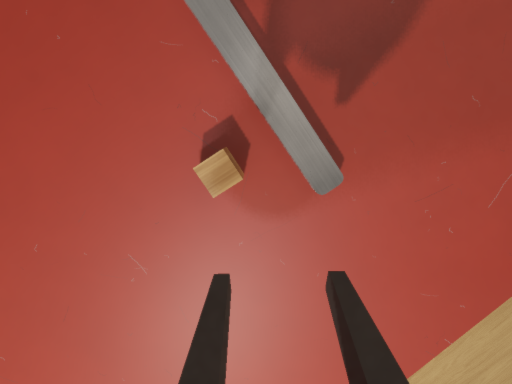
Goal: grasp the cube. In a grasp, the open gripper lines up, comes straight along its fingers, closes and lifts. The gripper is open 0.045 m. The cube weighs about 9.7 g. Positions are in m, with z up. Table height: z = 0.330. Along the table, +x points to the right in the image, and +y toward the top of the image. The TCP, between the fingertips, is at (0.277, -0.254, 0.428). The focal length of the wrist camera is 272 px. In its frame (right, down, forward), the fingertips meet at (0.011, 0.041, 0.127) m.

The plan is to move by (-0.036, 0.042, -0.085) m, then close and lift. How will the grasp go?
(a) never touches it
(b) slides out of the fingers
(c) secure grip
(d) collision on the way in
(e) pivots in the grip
c
